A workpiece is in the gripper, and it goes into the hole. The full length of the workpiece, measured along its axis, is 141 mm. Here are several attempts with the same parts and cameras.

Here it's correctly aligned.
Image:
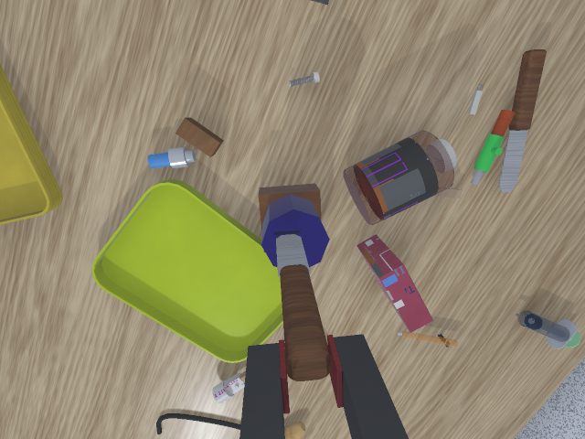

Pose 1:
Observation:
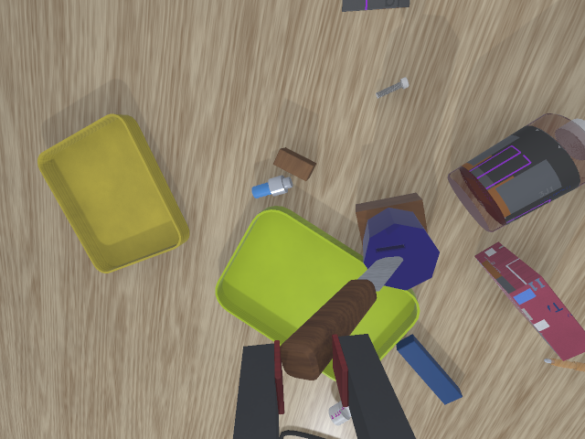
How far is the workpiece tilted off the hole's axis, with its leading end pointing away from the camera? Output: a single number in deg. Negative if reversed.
9

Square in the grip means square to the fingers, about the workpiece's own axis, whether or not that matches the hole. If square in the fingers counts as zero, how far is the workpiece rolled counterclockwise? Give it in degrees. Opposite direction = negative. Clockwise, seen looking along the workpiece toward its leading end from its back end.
11

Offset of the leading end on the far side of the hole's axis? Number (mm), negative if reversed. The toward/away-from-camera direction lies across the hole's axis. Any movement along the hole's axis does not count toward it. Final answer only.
3.3

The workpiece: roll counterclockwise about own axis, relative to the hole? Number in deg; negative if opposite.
2
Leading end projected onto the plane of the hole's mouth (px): (391,252)
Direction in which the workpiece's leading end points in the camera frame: [0.53, -0.19, 0.82]

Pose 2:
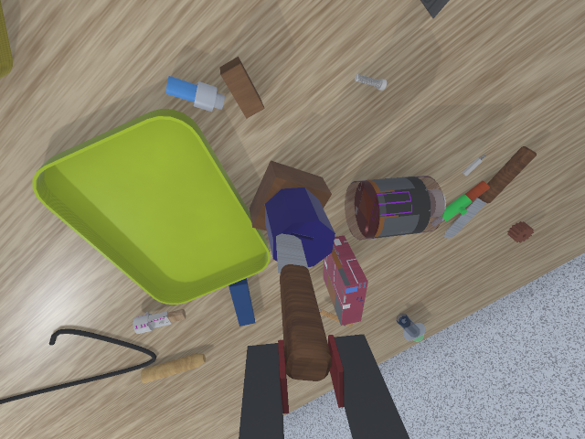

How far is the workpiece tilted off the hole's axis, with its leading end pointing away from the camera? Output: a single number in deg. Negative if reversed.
21

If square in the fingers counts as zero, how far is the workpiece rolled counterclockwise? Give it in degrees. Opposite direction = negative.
-15

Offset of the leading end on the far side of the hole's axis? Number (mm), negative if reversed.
-9.0

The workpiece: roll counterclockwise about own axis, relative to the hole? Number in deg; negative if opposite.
11
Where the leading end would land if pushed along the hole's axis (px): (287,233)
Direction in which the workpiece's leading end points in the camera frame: [-0.07, -0.32, 0.95]

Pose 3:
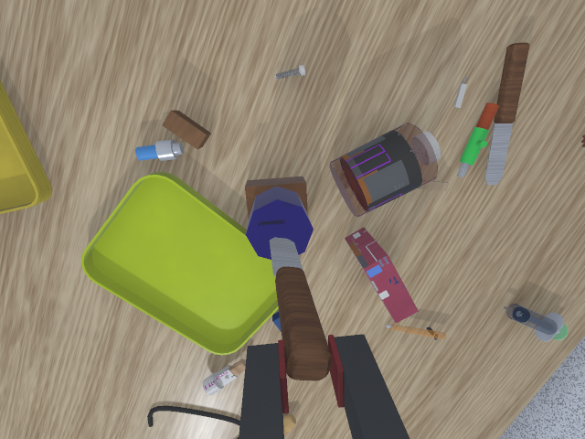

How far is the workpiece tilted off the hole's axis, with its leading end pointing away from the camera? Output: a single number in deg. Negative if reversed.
1

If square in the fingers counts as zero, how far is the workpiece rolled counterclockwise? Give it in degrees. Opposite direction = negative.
-13

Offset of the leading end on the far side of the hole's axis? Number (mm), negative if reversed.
9.9

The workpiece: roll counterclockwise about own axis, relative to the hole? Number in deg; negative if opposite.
-13
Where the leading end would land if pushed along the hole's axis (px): (280,233)
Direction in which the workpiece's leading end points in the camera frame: [-0.11, -0.30, 0.95]

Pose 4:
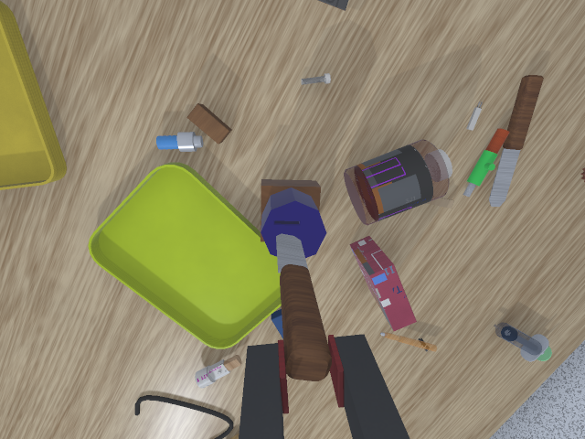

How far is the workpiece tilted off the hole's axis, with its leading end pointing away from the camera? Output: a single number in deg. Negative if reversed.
0

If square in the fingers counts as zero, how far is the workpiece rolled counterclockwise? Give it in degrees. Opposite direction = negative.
-16

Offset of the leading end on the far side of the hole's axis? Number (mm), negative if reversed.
4.6

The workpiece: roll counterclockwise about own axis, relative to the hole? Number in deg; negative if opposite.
-10
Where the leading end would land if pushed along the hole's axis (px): (286,227)
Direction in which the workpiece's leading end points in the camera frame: [-0.07, -0.31, 0.95]

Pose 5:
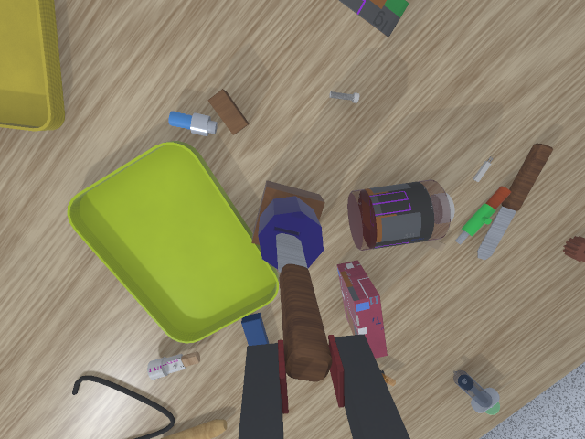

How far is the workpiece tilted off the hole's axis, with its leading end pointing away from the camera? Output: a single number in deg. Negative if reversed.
0

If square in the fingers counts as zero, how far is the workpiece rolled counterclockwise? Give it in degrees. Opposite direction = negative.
-19

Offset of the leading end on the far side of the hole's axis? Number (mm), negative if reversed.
-0.1

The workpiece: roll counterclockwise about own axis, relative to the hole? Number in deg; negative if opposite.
0
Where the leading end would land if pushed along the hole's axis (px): (287,231)
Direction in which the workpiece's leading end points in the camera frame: [-0.07, -0.32, 0.95]
